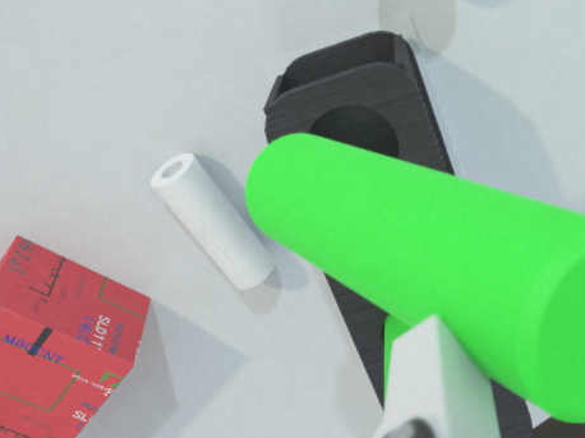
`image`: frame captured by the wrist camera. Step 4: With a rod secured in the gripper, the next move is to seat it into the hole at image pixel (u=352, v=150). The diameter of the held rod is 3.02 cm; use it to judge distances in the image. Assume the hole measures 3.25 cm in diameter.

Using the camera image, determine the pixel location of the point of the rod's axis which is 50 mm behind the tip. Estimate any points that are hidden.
[379, 225]

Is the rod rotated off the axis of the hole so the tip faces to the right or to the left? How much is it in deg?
left, 24°

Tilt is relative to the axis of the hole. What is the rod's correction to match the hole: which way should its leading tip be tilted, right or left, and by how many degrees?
Right, 24 degrees

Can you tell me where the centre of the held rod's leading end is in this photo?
[296, 188]

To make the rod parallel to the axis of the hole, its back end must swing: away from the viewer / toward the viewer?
away

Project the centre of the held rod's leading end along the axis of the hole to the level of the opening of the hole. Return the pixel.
[314, 113]

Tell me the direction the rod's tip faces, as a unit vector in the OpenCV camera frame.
[-0.47, -0.19, 0.86]

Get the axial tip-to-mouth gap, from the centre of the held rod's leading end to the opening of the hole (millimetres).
64.7 mm

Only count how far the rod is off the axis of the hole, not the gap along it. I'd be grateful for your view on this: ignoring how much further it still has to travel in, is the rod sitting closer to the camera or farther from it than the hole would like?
closer

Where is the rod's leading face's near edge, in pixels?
[298, 140]

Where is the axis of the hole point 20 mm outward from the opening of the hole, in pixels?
[350, 171]

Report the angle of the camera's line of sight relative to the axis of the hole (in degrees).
21°

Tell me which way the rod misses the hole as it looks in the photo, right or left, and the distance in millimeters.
Left, 14.7 millimeters

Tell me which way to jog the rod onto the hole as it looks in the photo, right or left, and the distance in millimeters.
Right, 14.7 millimeters
